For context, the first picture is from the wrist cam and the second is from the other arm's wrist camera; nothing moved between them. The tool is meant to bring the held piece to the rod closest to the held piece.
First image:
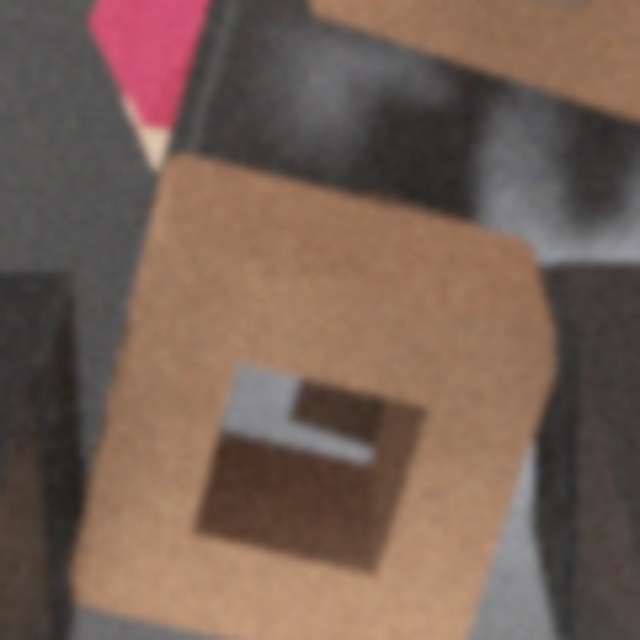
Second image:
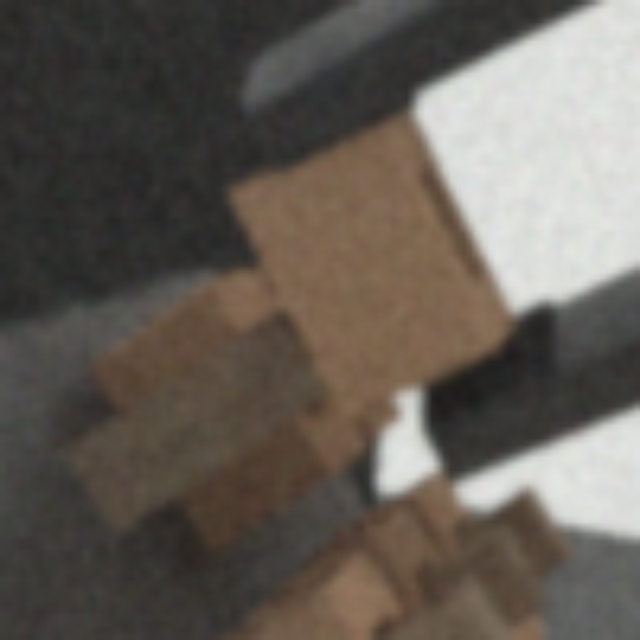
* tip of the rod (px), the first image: (376, 380)
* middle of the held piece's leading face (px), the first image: (306, 366)
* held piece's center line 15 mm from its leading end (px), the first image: (308, 463)
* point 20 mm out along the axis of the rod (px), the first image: (348, 499)
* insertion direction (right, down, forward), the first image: [0.10, -0.37, 0.92]
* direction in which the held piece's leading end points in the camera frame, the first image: [-0.01, -0.42, 0.91]
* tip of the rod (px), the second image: (311, 348)
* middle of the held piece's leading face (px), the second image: (305, 294)
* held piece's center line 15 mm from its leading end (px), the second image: (440, 227)
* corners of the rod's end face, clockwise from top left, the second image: (275, 311), (293, 303), (346, 383), (330, 394)
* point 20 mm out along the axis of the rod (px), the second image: (479, 237)
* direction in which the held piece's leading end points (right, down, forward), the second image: [-0.88, 0.43, 0.19]
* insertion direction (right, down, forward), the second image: [-0.82, 0.54, 0.19]
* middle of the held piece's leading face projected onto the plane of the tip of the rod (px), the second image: (285, 307)
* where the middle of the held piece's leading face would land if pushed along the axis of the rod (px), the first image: (310, 353)
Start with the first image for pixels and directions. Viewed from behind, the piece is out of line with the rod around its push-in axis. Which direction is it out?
Counterclockwise
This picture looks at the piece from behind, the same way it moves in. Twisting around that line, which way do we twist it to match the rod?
Clockwise.
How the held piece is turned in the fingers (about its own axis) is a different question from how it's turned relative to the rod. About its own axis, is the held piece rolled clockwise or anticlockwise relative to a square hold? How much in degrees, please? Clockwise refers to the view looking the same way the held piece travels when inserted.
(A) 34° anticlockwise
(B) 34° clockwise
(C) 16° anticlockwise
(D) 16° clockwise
D
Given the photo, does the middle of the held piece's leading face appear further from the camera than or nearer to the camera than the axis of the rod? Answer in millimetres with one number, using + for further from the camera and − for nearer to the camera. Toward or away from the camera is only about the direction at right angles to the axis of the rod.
-1
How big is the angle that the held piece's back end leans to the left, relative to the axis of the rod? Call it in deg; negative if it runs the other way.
-7
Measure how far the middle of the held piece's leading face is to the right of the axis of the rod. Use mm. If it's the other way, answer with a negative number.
-5
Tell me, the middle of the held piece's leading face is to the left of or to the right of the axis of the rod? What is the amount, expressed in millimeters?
left, 5 mm
